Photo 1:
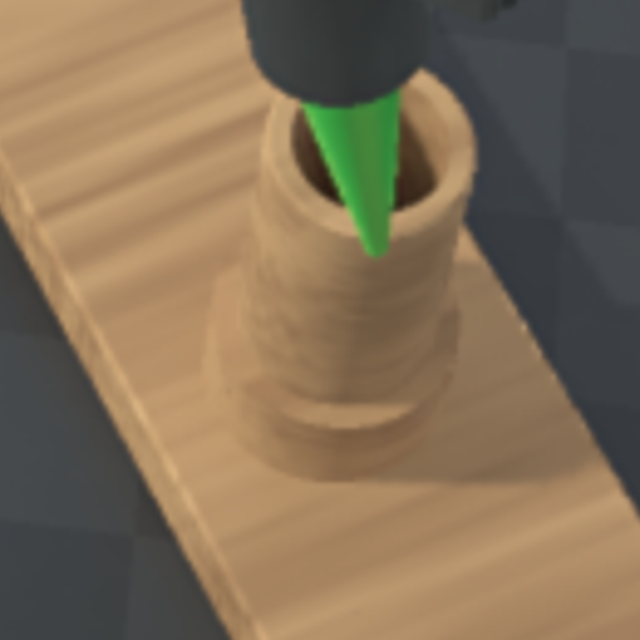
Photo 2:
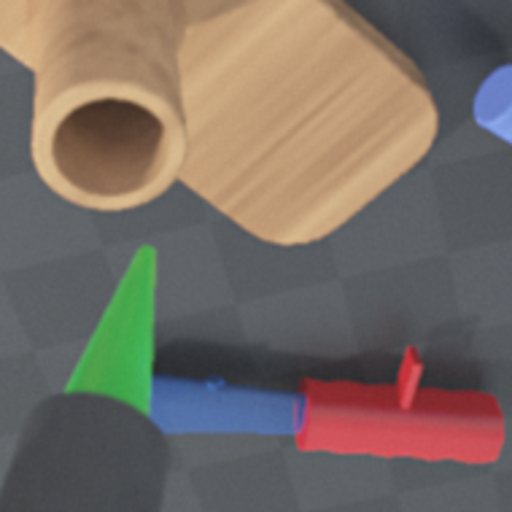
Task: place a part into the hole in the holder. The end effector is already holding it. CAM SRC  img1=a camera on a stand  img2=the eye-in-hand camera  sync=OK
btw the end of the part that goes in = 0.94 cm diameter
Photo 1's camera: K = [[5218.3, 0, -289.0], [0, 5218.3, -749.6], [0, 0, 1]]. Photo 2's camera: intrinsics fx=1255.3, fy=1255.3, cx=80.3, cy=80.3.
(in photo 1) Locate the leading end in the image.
(377, 247)
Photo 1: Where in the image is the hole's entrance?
(370, 142)
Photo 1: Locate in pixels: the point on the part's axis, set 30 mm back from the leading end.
(339, 22)
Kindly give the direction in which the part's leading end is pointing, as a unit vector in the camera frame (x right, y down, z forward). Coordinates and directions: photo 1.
[0.18, 0.69, 0.70]
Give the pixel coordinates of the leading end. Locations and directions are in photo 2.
(146, 252)
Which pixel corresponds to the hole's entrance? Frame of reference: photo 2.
(110, 148)
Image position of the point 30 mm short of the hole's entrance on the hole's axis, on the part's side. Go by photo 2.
(117, 337)
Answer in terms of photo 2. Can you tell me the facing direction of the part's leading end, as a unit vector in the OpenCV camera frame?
[0.21, -0.49, 0.84]
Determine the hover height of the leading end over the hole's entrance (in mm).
4 mm
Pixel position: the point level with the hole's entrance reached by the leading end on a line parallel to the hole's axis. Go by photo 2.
(145, 228)
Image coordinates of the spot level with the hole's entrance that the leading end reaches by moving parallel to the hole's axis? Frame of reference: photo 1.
(371, 273)
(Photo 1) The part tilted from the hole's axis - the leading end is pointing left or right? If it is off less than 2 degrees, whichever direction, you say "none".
right
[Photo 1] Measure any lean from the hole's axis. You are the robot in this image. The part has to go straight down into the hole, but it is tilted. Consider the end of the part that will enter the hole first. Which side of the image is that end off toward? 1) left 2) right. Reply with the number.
2
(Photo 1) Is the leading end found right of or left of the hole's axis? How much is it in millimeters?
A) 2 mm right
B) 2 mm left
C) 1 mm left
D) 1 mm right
A
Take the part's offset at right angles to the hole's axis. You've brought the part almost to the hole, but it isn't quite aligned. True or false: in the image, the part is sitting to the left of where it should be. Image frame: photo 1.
False
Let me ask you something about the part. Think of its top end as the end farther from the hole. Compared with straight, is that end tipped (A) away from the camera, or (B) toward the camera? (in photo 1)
A
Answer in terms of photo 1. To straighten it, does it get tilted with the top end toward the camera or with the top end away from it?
Top toward
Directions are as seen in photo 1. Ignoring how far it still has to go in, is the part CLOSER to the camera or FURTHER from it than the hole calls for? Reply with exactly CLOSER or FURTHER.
CLOSER
